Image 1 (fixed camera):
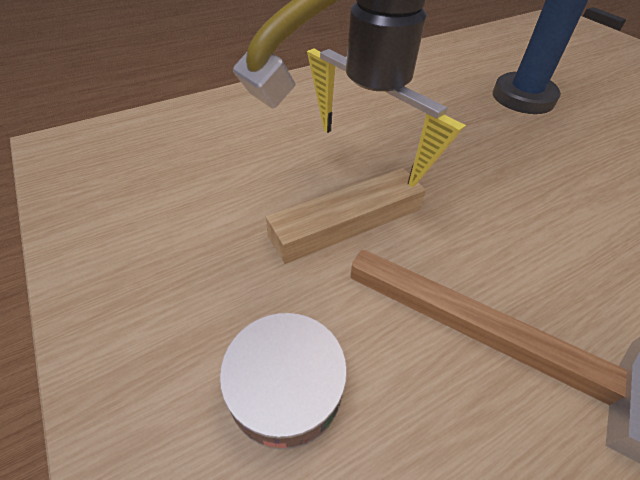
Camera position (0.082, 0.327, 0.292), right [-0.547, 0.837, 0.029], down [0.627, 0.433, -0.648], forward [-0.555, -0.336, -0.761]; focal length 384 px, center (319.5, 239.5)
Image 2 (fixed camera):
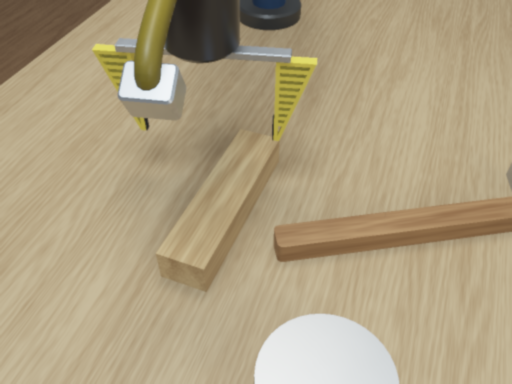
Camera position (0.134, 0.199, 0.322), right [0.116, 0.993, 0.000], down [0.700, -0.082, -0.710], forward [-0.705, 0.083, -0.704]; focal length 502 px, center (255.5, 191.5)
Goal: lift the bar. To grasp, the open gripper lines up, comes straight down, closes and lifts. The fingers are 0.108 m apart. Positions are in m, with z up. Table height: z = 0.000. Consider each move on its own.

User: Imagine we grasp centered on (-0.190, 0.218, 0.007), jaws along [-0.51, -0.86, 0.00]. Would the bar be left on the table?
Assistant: No

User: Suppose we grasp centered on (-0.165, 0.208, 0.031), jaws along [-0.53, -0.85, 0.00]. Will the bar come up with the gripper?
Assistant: No

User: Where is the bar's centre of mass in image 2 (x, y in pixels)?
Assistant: (225, 201)
